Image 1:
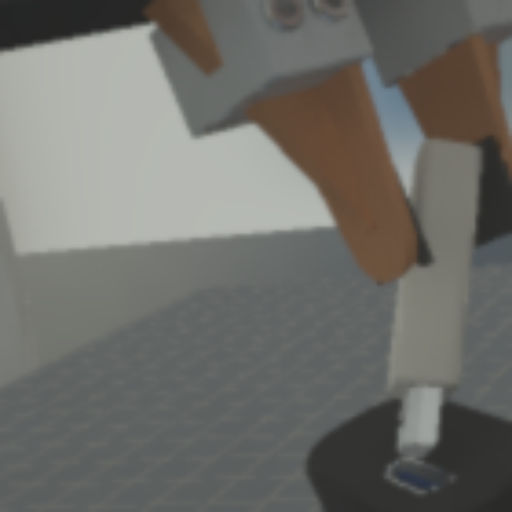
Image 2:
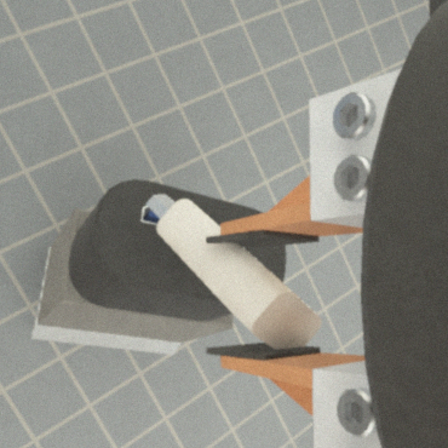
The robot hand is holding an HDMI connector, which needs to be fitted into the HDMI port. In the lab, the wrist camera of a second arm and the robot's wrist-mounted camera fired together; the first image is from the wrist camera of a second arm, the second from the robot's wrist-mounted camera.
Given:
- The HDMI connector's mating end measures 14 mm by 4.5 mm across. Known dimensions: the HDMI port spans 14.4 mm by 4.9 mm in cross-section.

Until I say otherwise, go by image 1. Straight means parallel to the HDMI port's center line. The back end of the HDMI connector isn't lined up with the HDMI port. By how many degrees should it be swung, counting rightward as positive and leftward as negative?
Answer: -29°

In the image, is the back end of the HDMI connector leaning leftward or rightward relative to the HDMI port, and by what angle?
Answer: Rightward, 29°

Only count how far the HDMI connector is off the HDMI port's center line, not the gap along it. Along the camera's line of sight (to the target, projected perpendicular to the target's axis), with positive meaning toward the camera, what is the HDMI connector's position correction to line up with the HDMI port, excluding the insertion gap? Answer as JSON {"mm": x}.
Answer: {"mm": -1}

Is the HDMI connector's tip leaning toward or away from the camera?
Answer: It's leaning toward the camera.

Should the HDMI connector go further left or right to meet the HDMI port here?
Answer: left

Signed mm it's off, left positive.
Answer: -1 mm
